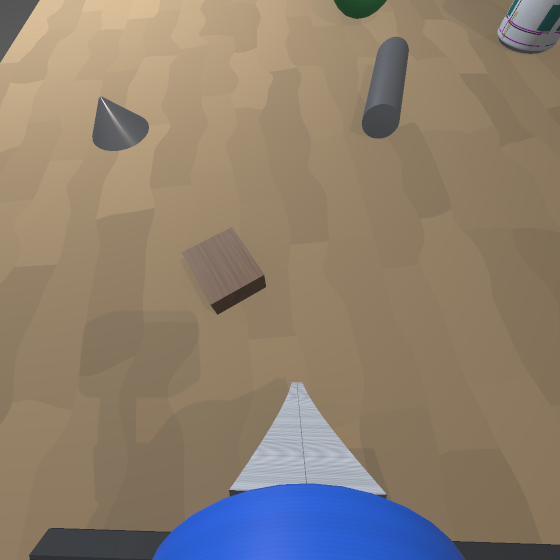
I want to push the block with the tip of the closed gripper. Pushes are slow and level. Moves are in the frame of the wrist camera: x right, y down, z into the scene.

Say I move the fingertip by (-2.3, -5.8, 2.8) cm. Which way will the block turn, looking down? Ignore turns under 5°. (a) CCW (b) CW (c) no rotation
a
